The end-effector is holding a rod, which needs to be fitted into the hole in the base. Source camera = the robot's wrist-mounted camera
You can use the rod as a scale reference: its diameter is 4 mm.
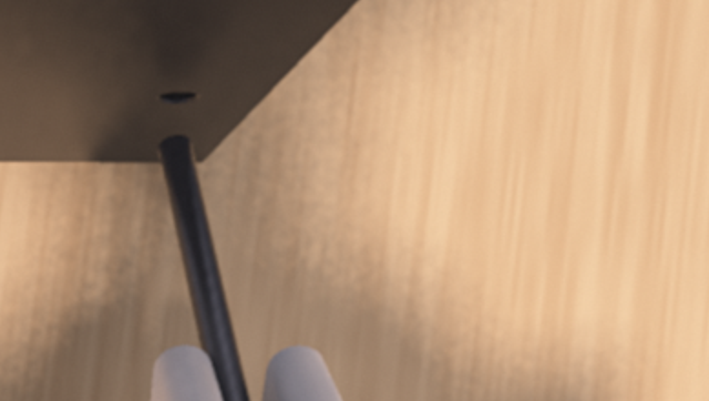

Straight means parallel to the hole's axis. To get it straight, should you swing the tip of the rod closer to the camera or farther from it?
closer

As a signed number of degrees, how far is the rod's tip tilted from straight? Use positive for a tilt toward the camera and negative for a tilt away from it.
-16°

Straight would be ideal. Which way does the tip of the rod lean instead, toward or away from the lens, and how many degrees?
Away from the lens, 16°

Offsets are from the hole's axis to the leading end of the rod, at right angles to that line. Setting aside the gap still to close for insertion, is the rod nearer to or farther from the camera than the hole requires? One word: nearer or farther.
farther

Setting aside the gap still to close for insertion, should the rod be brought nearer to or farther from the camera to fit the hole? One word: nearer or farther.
nearer

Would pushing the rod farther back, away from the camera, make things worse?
Yes

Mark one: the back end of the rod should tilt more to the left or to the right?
left

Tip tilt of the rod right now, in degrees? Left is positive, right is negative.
+11°

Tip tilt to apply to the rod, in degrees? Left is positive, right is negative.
-11°
